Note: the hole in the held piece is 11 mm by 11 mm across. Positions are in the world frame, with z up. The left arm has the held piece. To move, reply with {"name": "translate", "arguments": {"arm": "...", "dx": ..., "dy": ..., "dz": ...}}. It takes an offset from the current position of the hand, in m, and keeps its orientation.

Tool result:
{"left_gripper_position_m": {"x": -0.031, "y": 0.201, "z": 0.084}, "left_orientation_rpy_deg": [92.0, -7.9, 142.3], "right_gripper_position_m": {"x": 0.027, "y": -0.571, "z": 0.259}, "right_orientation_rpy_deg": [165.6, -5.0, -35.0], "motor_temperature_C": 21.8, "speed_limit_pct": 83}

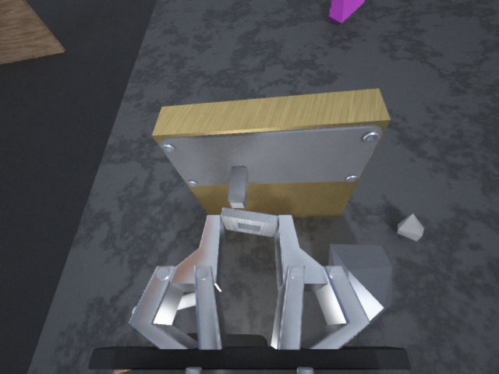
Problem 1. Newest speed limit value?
83%
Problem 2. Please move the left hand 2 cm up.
{"name": "translate", "arguments": {"arm": "left", "dx": 0.000, "dy": 0.000, "dz": 0.020}}
